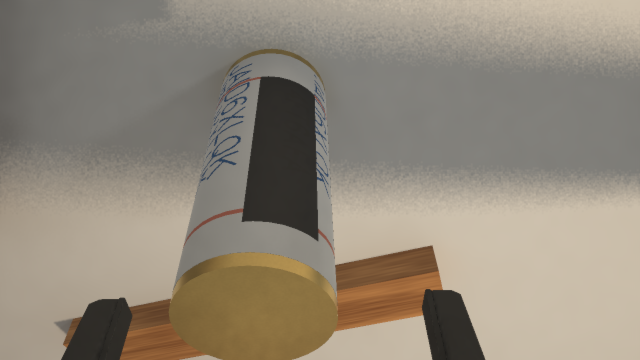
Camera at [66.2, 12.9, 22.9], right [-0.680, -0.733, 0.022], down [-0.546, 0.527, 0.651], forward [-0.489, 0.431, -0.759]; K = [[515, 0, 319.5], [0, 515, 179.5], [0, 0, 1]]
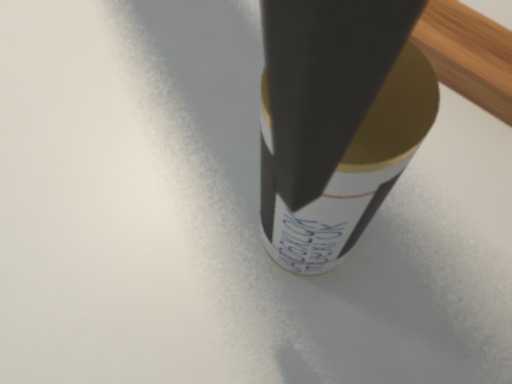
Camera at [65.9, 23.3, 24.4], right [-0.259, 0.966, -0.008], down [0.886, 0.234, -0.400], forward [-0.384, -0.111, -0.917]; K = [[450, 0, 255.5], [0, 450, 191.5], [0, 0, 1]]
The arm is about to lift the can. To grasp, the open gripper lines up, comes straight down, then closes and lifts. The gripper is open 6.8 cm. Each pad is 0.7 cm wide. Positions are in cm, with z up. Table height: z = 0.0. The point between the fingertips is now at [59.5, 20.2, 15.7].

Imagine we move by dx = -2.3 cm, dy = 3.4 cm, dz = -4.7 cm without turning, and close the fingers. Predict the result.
It's held firmly, and lifts cleanly.

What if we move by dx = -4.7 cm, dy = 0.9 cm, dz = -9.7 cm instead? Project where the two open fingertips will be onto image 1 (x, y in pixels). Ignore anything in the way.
[270, 172] and [429, 168]

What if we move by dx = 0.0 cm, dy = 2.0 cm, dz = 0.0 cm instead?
[82, 340] and [356, 332]

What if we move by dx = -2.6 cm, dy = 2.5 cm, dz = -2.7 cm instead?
[177, 303] and [391, 297]

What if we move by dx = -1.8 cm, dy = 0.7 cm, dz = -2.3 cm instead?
[189, 277] and [424, 270]
